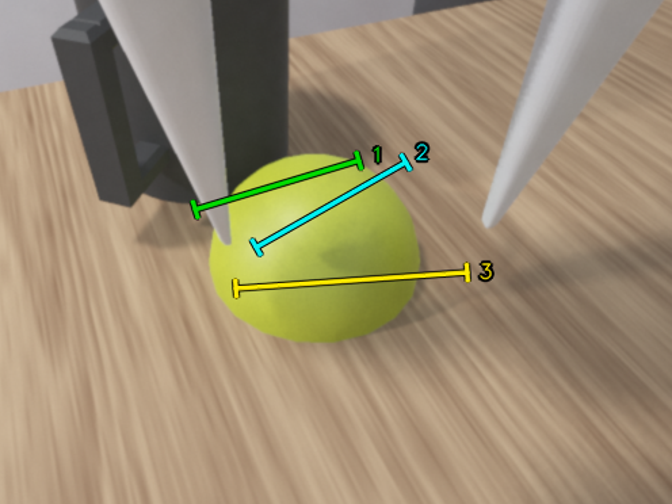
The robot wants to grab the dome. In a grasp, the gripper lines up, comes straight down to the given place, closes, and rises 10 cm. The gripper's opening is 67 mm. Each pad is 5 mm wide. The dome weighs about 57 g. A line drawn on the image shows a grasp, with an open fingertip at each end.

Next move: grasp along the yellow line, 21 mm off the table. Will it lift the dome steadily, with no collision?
No.
